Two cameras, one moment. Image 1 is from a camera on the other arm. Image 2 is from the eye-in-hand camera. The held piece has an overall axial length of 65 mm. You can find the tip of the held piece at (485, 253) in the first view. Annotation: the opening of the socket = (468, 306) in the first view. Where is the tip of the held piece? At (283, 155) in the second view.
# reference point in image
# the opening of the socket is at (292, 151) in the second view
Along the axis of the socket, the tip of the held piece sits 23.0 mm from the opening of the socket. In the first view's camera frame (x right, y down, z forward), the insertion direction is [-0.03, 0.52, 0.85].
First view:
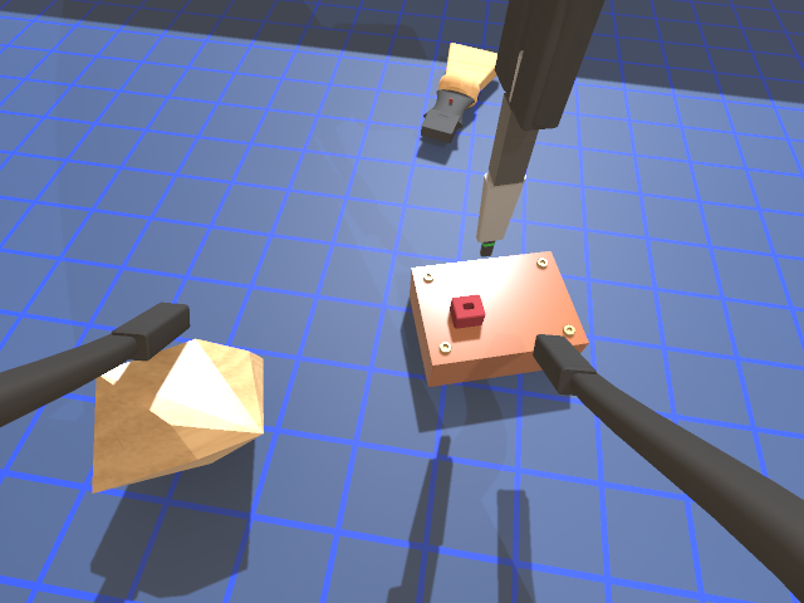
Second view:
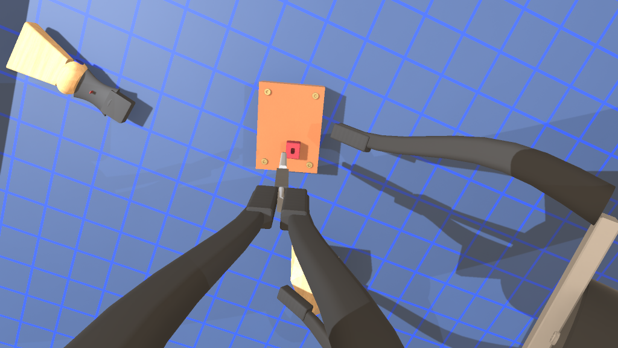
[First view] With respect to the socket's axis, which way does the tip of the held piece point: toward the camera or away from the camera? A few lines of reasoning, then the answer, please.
If it were straight, the held piece would be seen about 39° from end-on
It's seen about 36° from end-on
Its rear end leans 39 - 36 = 3° toward the camera, so its tip points away from the camera
Answer: Away
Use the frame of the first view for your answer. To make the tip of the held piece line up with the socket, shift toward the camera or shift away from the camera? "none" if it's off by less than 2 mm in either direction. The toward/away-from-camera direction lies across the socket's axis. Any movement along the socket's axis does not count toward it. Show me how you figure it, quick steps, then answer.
The first view: tip at (485, 253), socket at (468, 306)
The second view: tip at (283, 155), socket at (292, 151)
Let g be the gap along the axis, d the offset away from the first view's camera, and s the offset to the right in the first view
s ≈ 0.6 mm
In the first view it looks 16.8 mm out along the axis: 0.53 g + 0.85 d = 16.8
In the second view it looks -4.6 mm across the axis (right is positive): -0.92 d + 0.4 s = -4.6
Solving: g = 23.3 mm, d = 5.3 mm
Answer: Toward
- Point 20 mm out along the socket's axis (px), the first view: (478, 272)
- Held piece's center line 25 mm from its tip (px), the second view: (282, 169)
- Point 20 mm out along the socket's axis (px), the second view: (291, 159)
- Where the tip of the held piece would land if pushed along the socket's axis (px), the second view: (286, 145)
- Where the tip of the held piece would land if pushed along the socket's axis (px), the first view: (473, 294)
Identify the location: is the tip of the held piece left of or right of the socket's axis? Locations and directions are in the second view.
Left
